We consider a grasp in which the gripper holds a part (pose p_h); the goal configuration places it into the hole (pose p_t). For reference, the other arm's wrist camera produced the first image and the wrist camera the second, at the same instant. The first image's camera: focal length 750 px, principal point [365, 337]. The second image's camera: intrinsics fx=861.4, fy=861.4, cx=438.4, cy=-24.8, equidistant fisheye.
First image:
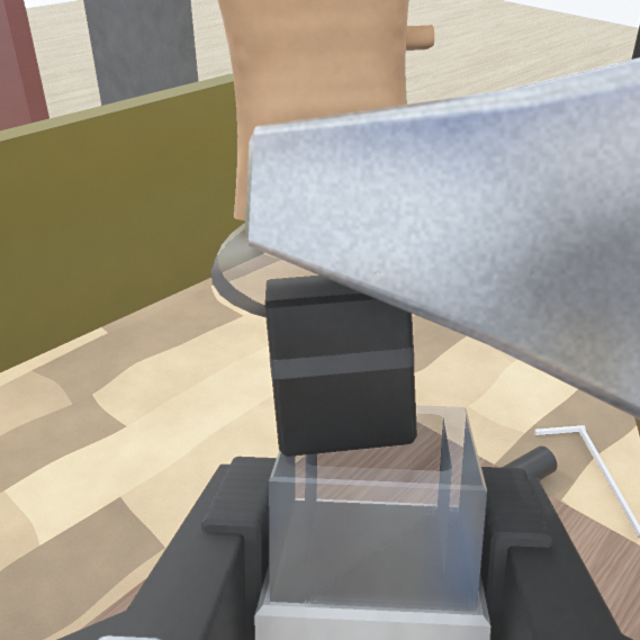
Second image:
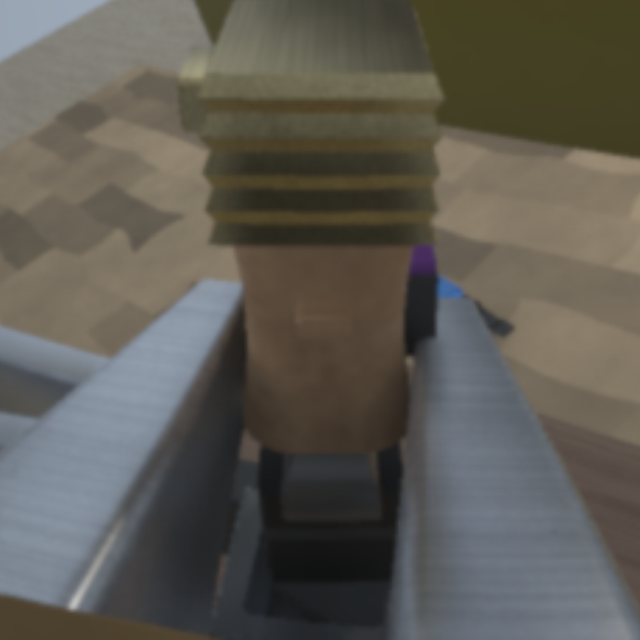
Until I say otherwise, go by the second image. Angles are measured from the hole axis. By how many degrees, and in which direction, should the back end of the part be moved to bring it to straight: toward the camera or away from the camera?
5°, toward the camera
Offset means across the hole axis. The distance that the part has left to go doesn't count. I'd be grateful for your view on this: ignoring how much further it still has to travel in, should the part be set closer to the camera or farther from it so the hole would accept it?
closer
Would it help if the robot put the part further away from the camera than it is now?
No
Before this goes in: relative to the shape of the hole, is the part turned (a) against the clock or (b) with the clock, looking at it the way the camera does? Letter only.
a
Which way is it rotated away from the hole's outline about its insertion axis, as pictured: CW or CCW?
CCW
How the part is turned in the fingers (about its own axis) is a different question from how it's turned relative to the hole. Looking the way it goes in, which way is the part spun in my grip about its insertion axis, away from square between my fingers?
Counterclockwise
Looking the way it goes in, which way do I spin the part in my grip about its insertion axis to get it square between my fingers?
Clockwise
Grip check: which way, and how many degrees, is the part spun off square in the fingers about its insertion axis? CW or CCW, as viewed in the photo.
CCW 8°
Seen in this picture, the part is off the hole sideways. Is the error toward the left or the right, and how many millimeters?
Toward the right, 2.2 mm
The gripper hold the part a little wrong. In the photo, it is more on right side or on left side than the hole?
Right side
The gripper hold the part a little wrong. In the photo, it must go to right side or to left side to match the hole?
Left side
